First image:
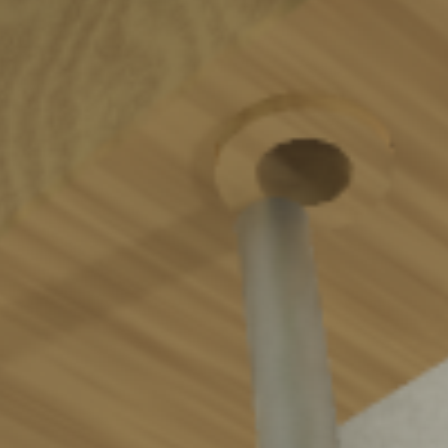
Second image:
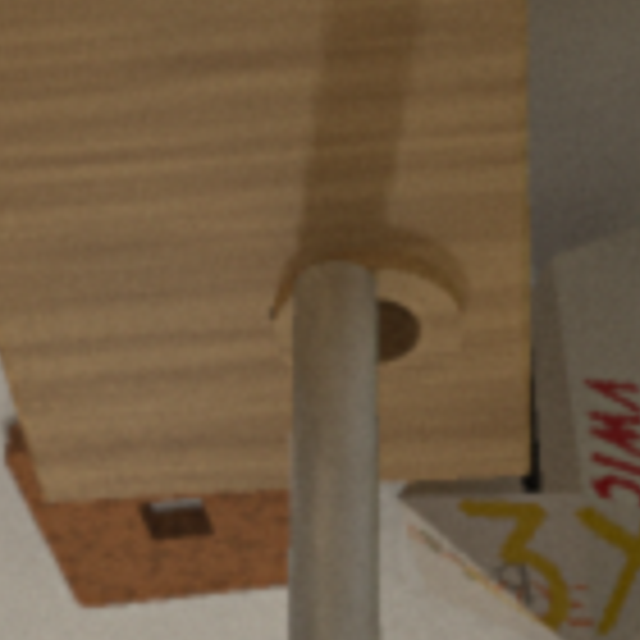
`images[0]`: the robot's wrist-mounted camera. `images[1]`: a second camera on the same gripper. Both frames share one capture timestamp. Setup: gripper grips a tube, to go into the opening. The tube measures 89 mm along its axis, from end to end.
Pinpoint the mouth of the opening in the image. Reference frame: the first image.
x=304, y=173
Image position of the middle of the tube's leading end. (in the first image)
x=272, y=223
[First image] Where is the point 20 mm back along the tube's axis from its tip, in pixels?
x=295, y=415
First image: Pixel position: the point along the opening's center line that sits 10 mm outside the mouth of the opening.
x=309, y=266
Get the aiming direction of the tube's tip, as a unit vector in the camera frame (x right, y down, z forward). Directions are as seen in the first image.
[-0.10, -0.72, 0.69]
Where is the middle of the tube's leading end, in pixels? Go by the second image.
x=335, y=287
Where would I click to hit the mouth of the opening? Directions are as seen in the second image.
x=368, y=332
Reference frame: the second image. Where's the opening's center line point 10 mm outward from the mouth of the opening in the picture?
x=372, y=438
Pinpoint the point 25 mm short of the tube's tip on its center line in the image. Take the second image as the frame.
x=334, y=584
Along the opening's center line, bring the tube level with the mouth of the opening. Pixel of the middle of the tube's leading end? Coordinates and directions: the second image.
x=335, y=284
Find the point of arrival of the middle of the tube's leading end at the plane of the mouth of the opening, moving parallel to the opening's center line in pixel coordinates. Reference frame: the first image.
x=272, y=220
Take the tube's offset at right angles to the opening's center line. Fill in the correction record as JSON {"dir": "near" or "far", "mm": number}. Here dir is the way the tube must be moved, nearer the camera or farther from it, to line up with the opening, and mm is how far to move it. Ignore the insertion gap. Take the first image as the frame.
{"dir": "near", "mm": 5.3}
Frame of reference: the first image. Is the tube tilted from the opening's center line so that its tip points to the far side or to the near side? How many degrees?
far side, 1 deg
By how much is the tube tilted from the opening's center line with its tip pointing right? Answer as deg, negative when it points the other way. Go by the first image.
-3
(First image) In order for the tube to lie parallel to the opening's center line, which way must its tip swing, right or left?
right
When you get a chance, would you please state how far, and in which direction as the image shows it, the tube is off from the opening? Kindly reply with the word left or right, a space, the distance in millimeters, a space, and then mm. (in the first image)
left 2.8 mm
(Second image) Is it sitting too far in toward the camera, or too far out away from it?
Too far in toward the camera
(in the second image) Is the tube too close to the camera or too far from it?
Too close
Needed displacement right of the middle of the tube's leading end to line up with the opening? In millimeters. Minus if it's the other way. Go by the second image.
2.3
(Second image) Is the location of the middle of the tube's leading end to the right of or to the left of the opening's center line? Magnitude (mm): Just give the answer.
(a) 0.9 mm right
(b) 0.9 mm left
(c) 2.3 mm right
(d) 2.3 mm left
d
